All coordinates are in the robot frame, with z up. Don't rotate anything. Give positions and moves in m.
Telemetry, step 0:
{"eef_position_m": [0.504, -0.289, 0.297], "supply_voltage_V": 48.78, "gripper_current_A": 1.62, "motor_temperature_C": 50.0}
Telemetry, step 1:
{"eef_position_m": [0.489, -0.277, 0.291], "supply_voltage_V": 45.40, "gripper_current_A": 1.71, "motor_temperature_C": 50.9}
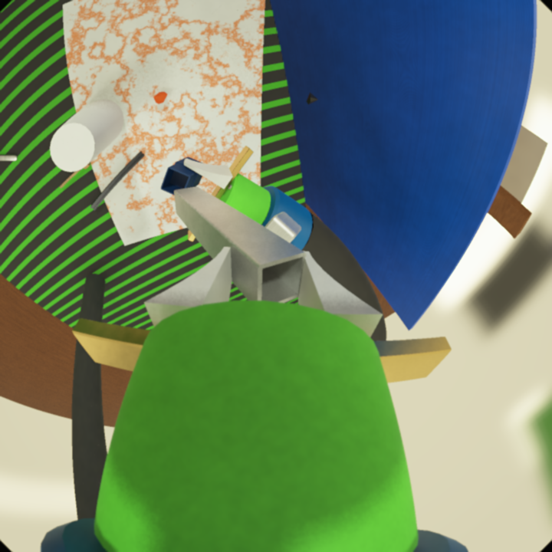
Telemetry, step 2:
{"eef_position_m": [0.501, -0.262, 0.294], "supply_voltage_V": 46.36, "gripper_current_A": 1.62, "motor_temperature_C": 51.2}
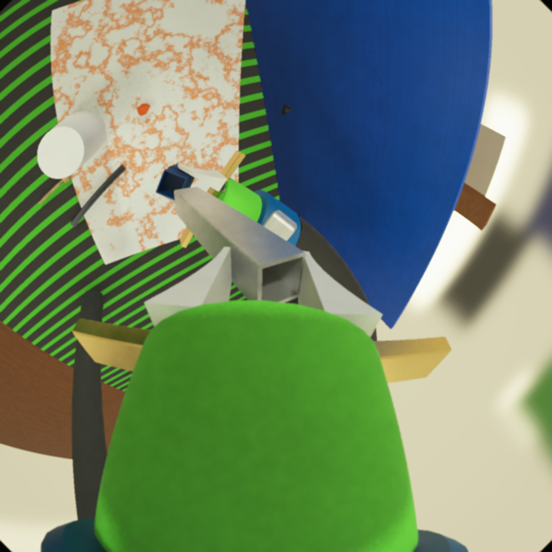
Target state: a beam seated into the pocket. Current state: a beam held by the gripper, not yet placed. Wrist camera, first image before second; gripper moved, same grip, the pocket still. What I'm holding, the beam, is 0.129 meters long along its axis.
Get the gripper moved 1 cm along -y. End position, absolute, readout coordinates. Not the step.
[0.501, -0.272, 0.294]

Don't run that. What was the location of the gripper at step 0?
[0.504, -0.289, 0.297]
